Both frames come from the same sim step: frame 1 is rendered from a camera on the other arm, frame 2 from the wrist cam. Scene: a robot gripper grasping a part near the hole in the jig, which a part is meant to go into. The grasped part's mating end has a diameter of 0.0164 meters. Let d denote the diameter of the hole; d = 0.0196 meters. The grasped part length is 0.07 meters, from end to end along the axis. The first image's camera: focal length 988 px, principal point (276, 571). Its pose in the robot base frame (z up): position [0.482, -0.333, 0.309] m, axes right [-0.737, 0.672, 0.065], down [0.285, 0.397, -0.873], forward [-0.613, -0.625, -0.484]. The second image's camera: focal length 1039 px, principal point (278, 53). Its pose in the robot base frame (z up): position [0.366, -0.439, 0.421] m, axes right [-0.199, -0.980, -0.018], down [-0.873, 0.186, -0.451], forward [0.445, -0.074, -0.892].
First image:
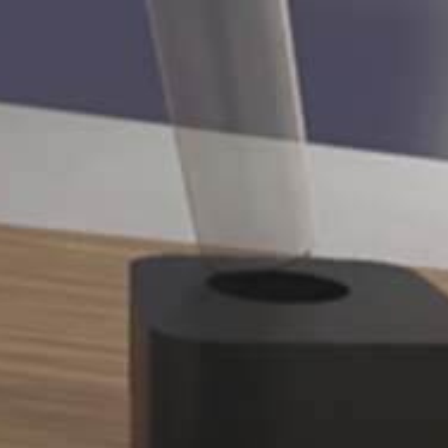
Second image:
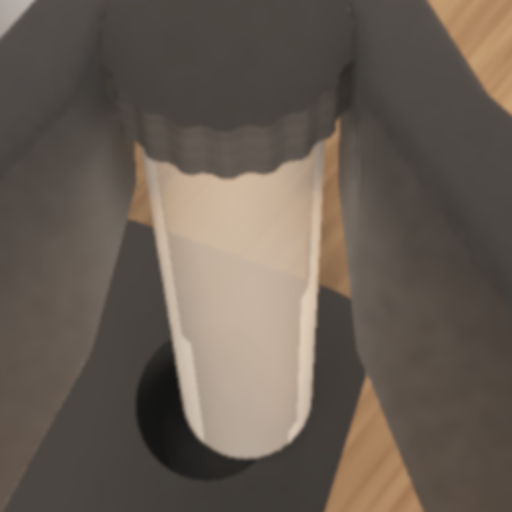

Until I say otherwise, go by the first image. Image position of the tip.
(260, 255)
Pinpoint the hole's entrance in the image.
(278, 285)
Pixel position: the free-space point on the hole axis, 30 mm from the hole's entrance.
(294, 33)
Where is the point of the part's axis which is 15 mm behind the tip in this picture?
(240, 140)
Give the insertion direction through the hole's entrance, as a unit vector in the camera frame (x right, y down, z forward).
[-0.07, 0.87, 0.48]
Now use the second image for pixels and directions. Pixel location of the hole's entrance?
(209, 400)
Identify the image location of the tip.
(247, 396)
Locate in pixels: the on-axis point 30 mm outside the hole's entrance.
(187, 357)
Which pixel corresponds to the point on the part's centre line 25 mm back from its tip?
(242, 303)
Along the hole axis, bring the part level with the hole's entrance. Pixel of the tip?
(248, 400)
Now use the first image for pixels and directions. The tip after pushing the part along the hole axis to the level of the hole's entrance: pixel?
(258, 277)
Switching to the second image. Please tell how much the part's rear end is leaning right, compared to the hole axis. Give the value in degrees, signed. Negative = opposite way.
1
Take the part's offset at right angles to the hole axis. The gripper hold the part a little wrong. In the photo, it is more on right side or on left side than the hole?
Right side
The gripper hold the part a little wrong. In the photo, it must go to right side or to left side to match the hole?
Left side
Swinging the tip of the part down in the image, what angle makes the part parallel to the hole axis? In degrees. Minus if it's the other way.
-15
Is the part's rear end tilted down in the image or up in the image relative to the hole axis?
Up
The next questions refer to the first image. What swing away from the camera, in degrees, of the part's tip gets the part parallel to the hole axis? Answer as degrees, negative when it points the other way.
-7
